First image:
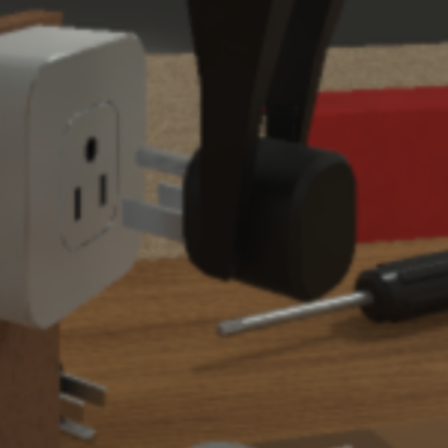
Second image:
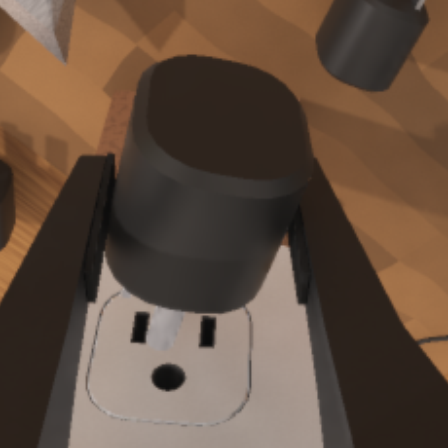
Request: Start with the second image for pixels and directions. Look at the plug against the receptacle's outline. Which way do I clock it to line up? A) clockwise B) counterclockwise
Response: A
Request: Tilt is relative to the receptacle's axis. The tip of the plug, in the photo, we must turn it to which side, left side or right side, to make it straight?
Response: right
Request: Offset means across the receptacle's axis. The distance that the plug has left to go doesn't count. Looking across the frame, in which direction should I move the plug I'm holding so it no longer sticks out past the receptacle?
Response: To the right.
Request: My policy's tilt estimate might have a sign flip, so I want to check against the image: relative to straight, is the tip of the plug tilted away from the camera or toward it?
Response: The tip is tilted away from the camera.
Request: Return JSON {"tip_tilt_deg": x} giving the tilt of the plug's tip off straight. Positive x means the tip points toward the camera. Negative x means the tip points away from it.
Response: {"tip_tilt_deg": -2}
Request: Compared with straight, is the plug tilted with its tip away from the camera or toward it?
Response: It's tilted with its tip away from the camera.
